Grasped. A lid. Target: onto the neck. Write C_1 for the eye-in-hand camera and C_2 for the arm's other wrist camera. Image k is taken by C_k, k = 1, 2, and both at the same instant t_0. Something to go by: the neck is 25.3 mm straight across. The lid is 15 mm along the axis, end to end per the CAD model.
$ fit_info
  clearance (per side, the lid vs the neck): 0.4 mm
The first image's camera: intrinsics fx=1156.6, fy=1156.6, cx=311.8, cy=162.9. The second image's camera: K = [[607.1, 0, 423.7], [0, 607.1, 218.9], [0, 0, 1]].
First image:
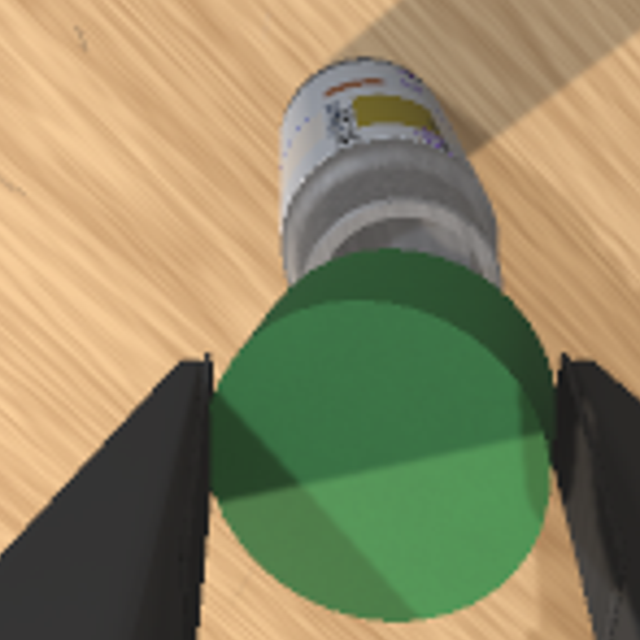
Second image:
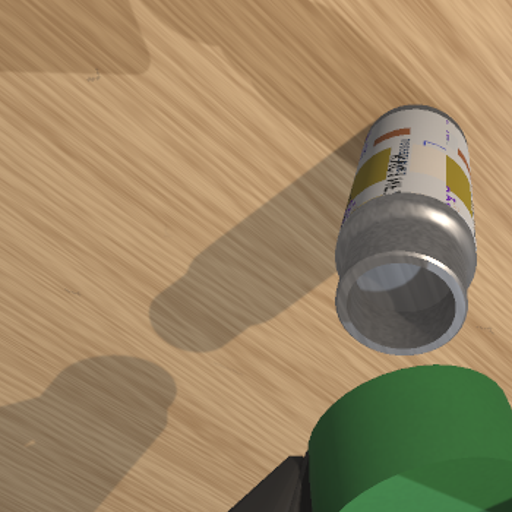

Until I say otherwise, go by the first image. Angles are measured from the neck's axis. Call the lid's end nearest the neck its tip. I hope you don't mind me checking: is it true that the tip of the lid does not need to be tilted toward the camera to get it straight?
No
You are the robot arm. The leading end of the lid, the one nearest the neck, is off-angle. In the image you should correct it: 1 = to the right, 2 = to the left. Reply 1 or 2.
2
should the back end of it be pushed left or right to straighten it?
right
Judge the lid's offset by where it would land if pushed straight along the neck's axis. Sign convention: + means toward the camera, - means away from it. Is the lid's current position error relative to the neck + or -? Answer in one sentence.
The error is +.
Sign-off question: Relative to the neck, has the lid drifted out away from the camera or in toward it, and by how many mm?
In toward the camera, 2.3 mm
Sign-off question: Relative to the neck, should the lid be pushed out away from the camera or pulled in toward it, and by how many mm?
Out away from the camera, 2.3 mm
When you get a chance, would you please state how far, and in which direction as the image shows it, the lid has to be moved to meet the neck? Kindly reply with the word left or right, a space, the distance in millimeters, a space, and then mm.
right 2.8 mm
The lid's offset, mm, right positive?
-2.8 mm
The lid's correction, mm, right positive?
2.8 mm
